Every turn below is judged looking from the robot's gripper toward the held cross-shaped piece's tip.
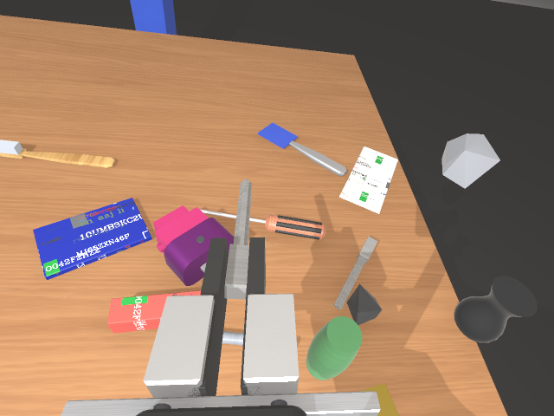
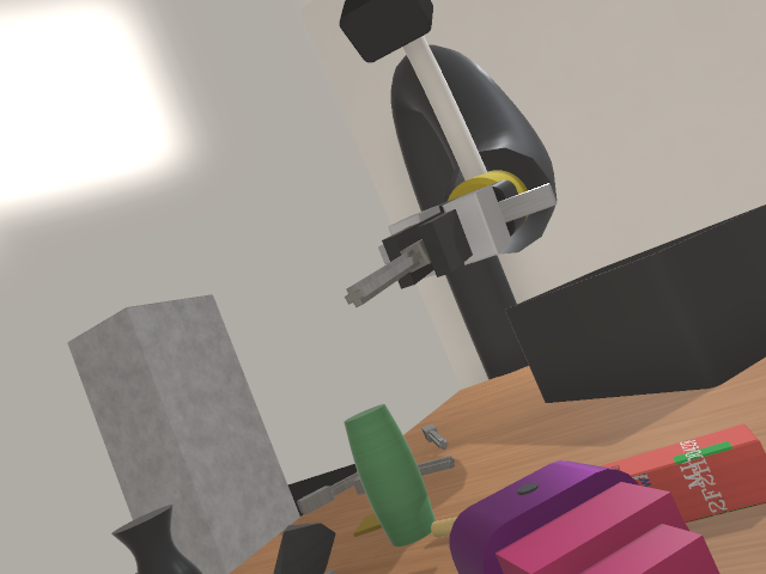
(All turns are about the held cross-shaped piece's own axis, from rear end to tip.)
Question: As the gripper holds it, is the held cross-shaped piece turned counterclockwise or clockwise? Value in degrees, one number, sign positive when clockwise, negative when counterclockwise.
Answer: +7

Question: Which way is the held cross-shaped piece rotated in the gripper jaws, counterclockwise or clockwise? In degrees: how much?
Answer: Clockwise, 7 degrees
